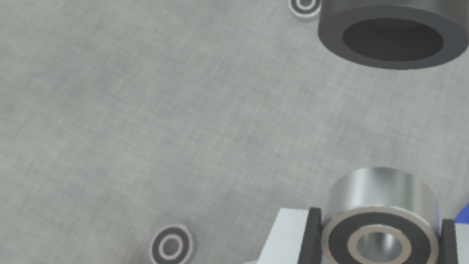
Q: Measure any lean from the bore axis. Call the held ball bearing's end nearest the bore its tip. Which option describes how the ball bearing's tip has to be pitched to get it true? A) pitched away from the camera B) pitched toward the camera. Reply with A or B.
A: B

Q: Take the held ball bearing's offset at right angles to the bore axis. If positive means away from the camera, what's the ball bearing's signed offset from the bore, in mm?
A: +4 mm

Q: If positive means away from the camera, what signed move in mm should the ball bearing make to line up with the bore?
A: -4 mm
